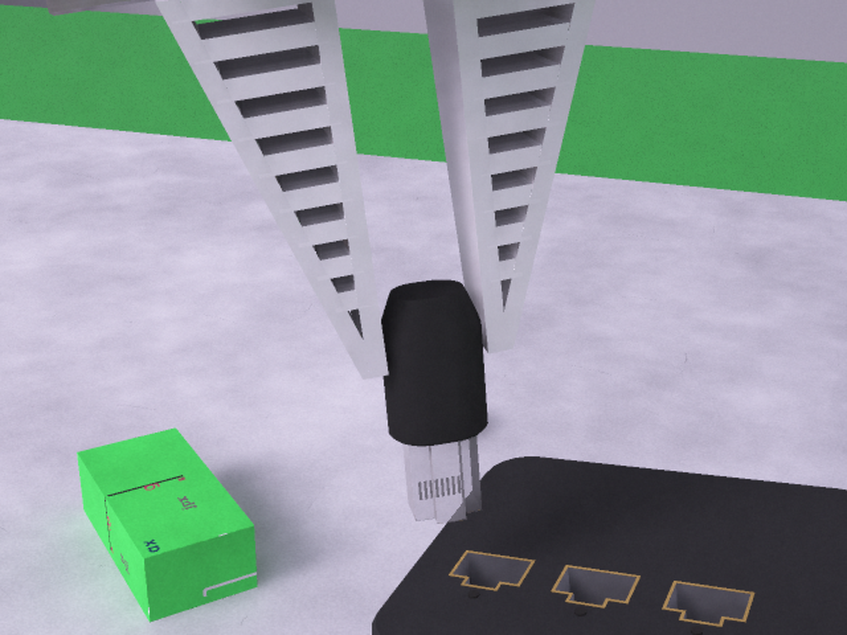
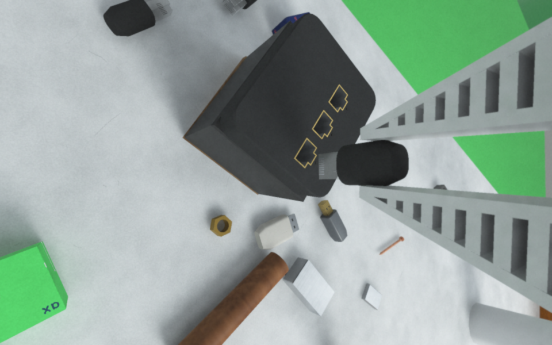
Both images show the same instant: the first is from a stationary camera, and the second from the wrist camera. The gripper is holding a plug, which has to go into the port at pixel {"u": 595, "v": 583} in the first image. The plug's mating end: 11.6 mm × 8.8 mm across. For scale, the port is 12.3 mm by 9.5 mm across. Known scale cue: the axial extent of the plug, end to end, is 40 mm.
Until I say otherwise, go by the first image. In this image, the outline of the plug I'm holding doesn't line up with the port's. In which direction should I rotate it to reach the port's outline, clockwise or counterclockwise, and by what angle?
Clockwise, 36.5°.

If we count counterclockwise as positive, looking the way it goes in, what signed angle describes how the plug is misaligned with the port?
36.5°

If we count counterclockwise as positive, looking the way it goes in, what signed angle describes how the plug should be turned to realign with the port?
-36.5°

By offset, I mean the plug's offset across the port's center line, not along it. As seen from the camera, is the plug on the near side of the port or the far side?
far

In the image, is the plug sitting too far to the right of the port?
No

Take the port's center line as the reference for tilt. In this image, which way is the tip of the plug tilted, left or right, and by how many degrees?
Left, 1.8 degrees

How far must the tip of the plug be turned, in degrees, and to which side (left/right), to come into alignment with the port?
1.8 degrees, right
